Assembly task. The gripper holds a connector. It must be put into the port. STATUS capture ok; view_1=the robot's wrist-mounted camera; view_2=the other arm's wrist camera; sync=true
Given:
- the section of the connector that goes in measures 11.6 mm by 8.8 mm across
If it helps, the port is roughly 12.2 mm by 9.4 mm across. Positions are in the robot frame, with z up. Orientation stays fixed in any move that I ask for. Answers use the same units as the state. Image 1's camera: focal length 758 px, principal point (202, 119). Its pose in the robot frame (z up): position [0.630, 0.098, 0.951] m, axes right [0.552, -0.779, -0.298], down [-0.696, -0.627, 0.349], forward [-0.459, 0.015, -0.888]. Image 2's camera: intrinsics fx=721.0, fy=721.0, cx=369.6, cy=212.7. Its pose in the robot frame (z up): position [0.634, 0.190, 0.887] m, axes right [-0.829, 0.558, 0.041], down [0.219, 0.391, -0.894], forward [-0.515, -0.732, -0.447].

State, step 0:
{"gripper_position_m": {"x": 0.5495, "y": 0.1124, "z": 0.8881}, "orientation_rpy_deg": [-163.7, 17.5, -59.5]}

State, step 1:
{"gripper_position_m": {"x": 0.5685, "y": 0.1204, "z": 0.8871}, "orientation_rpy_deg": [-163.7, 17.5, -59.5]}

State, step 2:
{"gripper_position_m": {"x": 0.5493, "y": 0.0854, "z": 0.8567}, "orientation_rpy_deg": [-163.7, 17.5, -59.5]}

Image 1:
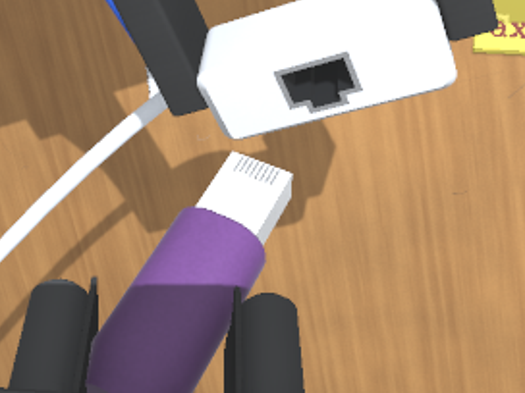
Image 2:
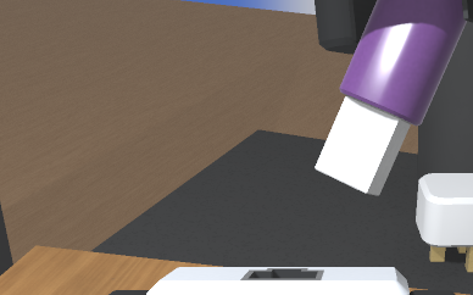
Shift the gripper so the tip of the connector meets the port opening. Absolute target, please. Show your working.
Now at {"x": 0.5493, "y": 0.0854, "z": 0.8567}
Move by {"x": 0.0147, "y": 0.0021, "z": -0.0147}
x: 0.5493 + 0.0147 = 0.5640
y: 0.0854 + 0.0021 = 0.0875
z: 0.8567 - 0.0147 = 0.8420
=> {"x": 0.5640, "y": 0.0875, "z": 0.8420}
